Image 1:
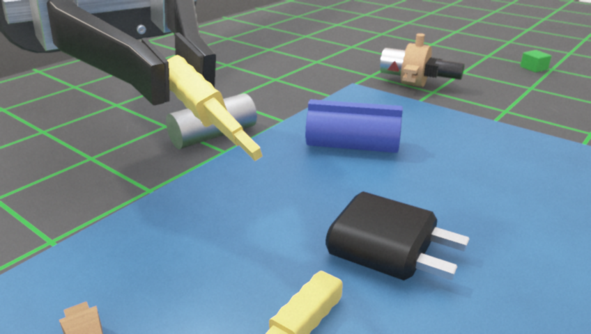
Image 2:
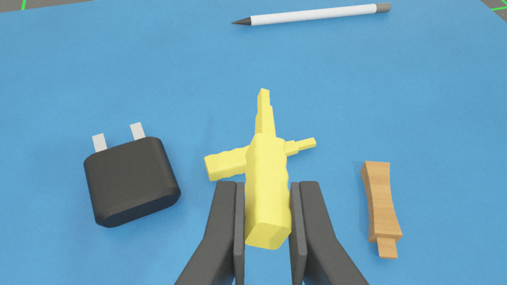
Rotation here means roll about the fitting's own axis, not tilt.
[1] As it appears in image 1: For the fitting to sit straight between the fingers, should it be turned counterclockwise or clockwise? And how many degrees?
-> Clockwise, 20°
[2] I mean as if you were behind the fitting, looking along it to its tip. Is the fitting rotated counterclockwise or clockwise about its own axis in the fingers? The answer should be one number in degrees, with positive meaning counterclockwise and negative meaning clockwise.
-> -20
